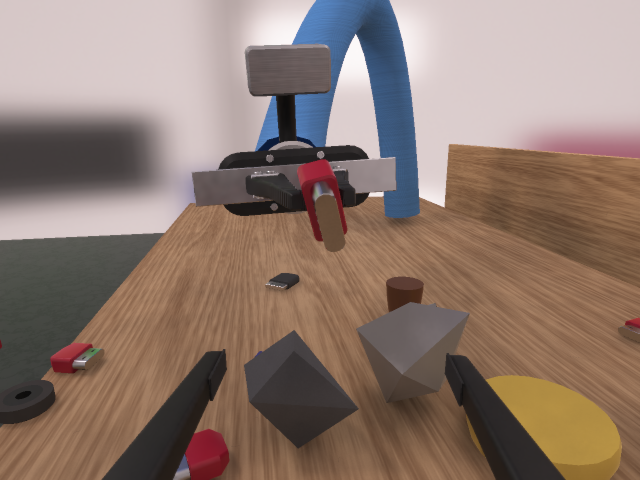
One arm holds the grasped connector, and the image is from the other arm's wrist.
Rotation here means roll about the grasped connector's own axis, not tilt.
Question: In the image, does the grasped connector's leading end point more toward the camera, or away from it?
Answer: Toward

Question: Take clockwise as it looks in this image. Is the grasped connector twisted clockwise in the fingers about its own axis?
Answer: No
